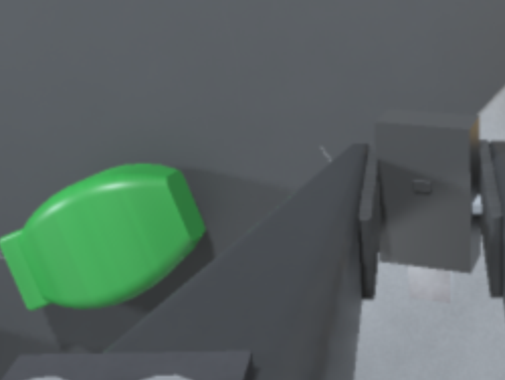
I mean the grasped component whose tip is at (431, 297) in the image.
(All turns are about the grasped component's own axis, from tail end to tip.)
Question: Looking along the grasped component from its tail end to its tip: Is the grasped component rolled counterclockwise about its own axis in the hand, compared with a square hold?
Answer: No
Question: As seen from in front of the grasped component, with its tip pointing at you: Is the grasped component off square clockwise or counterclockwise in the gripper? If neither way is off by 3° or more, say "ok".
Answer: Counterclockwise
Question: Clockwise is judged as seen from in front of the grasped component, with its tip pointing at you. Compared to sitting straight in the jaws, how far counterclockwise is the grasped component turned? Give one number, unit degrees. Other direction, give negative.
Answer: 17
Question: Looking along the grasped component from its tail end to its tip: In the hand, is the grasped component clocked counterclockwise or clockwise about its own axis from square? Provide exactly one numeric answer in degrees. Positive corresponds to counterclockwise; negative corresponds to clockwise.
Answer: -17
